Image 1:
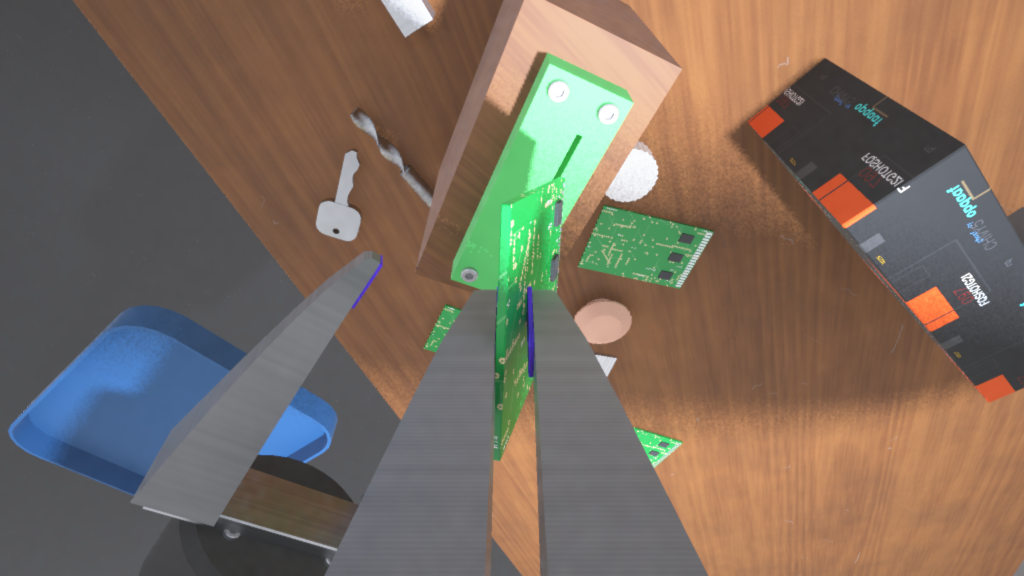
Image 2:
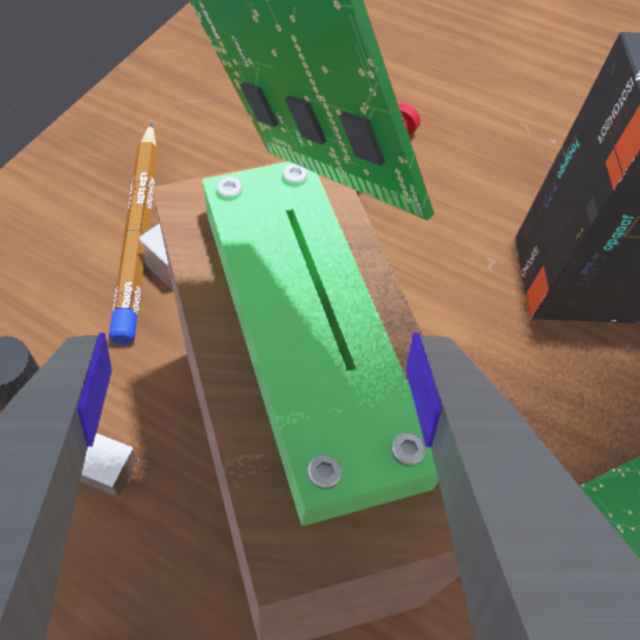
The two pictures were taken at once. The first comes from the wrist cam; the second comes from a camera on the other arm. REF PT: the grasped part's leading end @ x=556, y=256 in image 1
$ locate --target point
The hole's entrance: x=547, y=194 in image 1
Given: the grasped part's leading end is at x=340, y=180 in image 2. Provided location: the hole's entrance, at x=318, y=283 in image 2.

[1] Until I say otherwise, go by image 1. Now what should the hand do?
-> Tilt the grasped part's rear end 9° to the right and 25° further from the camera, pivoting on its tip. Turn it 24° clockwise, as seen from its rear end. Move the grasped part 1 mm to the left and 2 mm nearer to the camera. Then slide it straight in.
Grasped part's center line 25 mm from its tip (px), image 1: x=542, y=277
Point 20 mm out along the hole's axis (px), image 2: x=325, y=223
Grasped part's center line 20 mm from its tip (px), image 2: x=297, y=82
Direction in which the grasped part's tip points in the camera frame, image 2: [0.43, 0.60, 0.67]
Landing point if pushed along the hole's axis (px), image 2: x=326, y=286
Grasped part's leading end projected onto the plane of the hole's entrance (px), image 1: x=550, y=198
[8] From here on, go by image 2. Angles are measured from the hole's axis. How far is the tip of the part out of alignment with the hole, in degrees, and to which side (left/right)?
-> 26 degrees, right
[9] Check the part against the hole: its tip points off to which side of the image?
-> Right
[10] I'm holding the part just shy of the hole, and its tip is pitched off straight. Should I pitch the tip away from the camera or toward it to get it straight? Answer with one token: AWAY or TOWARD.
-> AWAY
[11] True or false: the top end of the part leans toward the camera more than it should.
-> False
